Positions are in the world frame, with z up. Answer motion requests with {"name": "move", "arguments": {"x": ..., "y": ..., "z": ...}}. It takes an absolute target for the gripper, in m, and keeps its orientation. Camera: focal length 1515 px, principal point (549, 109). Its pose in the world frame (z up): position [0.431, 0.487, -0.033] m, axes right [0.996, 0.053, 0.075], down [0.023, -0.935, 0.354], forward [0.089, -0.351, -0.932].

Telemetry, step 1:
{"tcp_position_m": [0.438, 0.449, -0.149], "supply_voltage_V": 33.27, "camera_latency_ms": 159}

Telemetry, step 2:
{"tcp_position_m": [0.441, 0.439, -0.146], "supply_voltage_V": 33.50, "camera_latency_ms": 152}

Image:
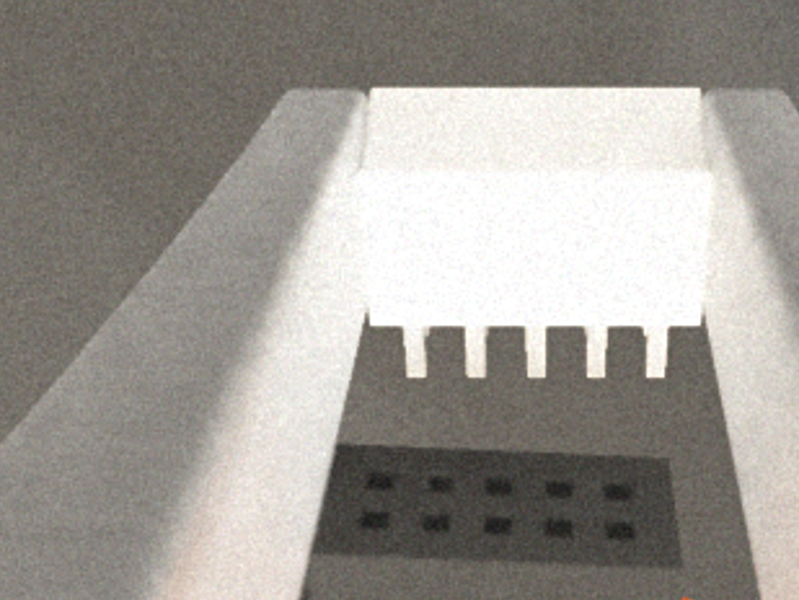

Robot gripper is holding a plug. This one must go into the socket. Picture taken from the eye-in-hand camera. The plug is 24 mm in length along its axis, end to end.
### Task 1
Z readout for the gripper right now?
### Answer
-0.146 m
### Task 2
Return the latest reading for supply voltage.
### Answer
33.50 V
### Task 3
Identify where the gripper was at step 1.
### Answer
[0.438, 0.449, -0.149]
